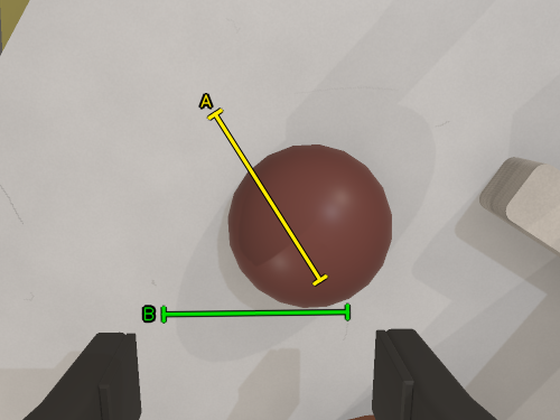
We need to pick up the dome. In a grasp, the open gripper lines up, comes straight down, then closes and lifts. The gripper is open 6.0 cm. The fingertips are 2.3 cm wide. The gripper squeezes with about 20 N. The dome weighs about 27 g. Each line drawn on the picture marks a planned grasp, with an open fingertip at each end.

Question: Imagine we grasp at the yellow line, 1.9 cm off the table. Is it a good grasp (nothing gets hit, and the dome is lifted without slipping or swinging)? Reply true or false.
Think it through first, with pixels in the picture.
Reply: Open fingertips: [215, 114] and [320, 280]
Way in: a finger hits the dome at [337, 281].
Answer: false
